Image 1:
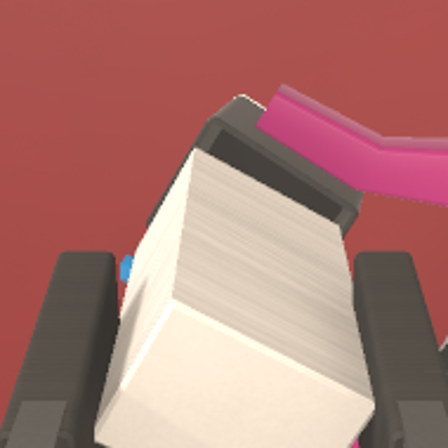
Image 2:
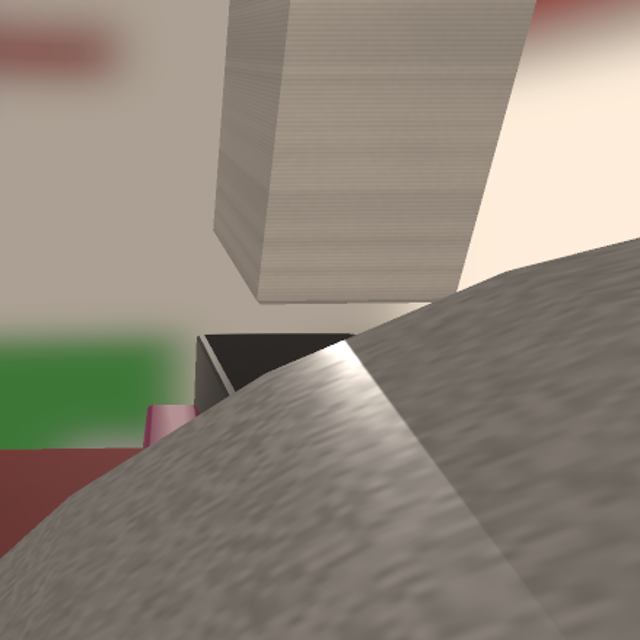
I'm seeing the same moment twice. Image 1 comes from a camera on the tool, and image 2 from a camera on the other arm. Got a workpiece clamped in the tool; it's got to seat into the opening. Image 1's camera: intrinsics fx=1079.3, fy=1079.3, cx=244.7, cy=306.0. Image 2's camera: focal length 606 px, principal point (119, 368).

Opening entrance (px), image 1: (249, 219)
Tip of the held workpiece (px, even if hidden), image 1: (237, 236)
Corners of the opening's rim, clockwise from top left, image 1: (213, 122), (352, 213), (284, 312), (150, 226)
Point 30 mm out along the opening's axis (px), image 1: (221, 264)
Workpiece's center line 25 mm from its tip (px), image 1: (235, 293)
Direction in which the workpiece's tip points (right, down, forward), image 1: [0.00, -0.41, 0.91]
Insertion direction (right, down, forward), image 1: [0.16, -0.32, 0.94]
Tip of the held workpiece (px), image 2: (314, 264)
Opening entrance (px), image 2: (305, 361)
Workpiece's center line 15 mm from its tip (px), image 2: (332, 142)
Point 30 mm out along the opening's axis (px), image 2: (328, 124)
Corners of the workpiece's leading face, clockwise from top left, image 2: (217, 236), (352, 234), (444, 302), (260, 304)
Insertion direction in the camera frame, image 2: [0.00, 0.95, 0.30]
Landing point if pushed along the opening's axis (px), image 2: (304, 361)
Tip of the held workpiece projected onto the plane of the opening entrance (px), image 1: (248, 219)
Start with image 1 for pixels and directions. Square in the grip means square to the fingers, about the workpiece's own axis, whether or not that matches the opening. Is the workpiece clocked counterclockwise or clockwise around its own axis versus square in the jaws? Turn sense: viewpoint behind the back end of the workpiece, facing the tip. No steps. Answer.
Clockwise
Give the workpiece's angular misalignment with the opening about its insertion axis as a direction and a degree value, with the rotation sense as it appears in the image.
anticlockwise 1.6 deg
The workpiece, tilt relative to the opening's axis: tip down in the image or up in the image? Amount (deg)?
5.6° up
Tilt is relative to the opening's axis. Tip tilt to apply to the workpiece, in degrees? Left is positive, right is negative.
-8.9°
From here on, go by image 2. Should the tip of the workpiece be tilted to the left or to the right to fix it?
The tip should be tilted to the right.
